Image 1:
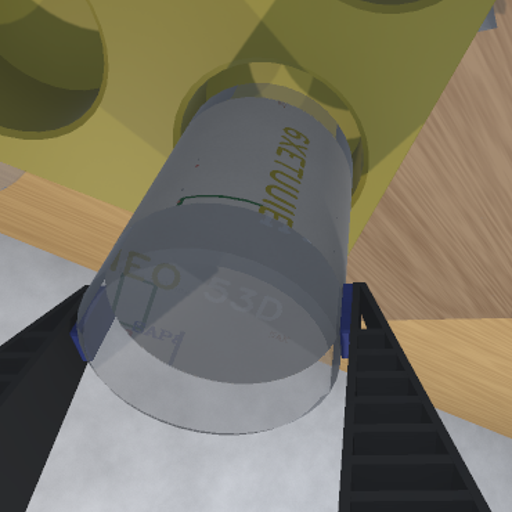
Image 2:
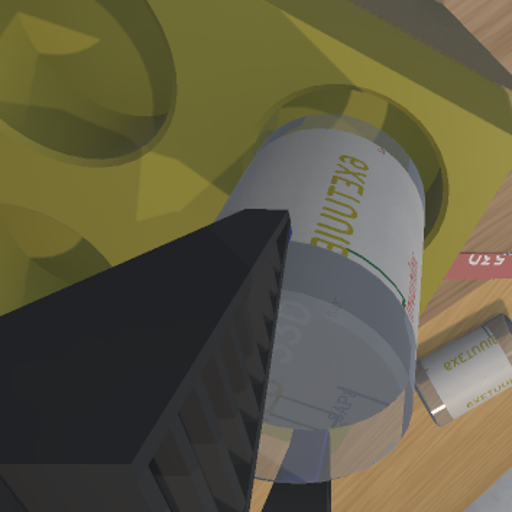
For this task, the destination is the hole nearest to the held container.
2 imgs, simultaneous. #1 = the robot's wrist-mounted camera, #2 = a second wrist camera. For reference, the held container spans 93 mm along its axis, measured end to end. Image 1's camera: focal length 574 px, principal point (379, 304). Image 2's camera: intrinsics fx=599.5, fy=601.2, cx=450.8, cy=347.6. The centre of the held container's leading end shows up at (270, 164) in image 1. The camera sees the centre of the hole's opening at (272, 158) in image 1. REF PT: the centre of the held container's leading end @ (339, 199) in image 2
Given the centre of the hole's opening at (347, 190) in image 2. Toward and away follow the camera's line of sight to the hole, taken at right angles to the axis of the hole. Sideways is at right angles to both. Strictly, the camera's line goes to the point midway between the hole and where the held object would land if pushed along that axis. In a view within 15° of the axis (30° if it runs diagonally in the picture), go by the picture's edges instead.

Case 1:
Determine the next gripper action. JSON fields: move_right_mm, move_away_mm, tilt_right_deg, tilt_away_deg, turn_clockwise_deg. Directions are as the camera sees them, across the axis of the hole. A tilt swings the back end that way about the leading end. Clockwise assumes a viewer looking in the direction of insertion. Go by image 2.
{"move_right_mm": 1.8, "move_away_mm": 0.1, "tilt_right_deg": 0, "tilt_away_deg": 0, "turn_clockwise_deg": 0}
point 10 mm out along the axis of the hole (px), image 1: (268, 171)
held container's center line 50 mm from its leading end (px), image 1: (244, 248)
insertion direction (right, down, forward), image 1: [-0.01, -0.64, 0.76]
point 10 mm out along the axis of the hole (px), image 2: (343, 204)
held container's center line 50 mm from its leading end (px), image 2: (312, 287)
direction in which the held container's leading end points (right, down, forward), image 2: [0.00, -0.65, 0.76]
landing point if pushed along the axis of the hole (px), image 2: (342, 188)
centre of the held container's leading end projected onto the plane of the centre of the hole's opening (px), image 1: (273, 154)
